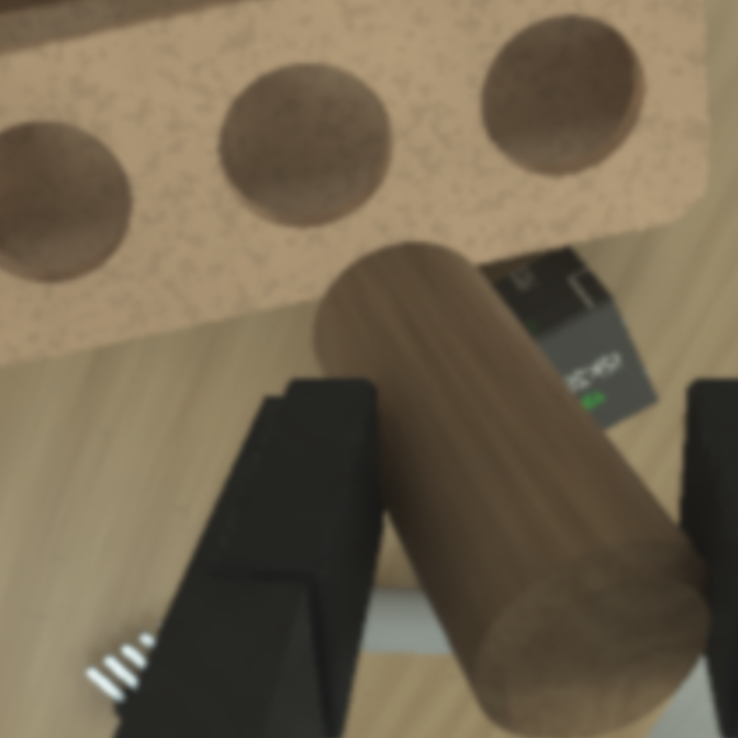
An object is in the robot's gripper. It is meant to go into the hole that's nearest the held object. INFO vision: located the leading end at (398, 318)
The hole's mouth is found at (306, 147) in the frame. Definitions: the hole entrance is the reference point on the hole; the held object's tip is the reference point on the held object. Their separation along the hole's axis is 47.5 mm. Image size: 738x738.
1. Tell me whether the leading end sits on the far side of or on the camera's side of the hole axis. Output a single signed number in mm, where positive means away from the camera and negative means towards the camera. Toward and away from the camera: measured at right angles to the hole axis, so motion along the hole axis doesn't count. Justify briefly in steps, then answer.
Leading end at (398, 318), hole at (306, 147)
Gap along the axis ≈ 47.5 mm
Pushed straight in, it lands at (345, 166)
Its miss has a component of 29.6 px away from the camera
Scale that way ≈ 6.14 px/mm
Offset = 29.6 / 6.14 = 4.8 mm
Final answer: 4.8

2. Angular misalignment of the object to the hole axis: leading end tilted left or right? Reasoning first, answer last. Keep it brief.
Leading end at (398, 318)
50 mm back along its center line: (570, 598)
If it were straight, that would be at (506, 613)
The difference has a component of 65.7 px right
At about 12.08 px/mm, that's 65.7 / 12.08 = 5.4 mm
Its back end leans asin(5.4 / 50) = 6° that way, so its leading end points left
Final answer: Left

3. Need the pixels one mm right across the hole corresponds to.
6.7

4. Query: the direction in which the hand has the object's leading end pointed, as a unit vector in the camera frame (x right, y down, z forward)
[-0.37, -0.44, 0.82]
